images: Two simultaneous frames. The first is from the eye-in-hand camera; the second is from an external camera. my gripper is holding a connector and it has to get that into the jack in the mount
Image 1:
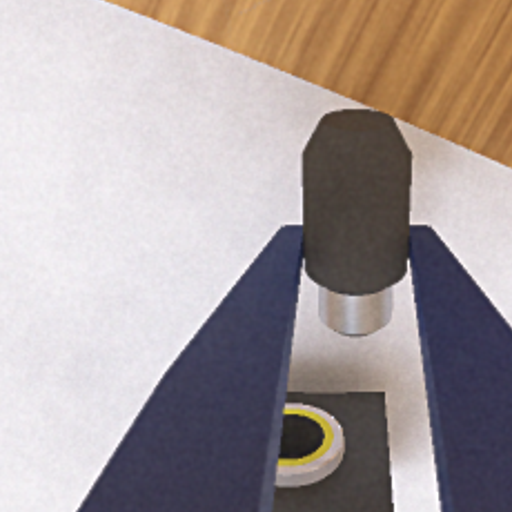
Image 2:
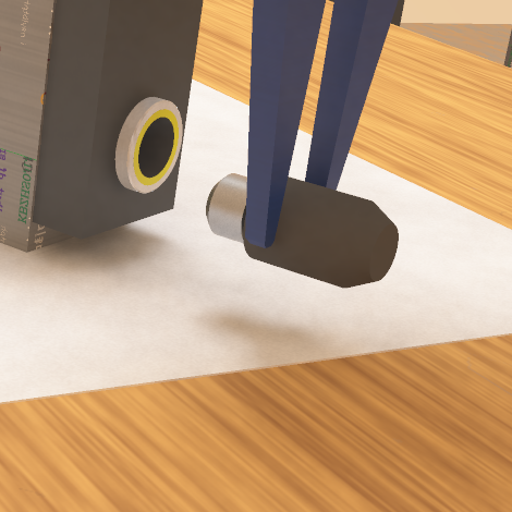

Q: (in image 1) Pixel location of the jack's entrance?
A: x=289, y=436
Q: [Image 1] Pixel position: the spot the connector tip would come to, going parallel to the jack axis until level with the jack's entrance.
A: x=355, y=426
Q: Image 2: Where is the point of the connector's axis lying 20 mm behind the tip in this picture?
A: x=288, y=223
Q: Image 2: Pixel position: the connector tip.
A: x=218, y=201
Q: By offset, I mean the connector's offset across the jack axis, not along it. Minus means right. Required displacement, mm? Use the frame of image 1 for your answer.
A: 15.4 mm
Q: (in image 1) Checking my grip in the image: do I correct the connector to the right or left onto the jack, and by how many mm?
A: Left, 15.4 mm
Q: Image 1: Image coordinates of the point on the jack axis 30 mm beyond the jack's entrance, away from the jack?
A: x=283, y=330
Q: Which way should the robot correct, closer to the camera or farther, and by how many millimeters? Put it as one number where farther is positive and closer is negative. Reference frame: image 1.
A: -3.1 mm
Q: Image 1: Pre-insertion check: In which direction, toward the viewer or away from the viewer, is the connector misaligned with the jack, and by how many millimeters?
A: Away from the viewer, 3.1 mm
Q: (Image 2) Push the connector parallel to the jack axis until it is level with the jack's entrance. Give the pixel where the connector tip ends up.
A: x=121, y=170
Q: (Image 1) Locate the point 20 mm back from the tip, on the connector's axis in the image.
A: x=356, y=240
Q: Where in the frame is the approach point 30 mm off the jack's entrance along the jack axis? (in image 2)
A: x=253, y=177
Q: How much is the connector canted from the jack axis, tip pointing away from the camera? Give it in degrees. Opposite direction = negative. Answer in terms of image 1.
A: 1
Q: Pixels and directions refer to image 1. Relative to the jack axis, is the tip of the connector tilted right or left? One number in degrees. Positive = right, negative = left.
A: 0
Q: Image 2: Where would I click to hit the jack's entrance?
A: x=156, y=147
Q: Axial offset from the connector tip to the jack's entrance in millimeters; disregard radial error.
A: 29.6 mm
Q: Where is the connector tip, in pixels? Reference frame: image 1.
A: x=355, y=322
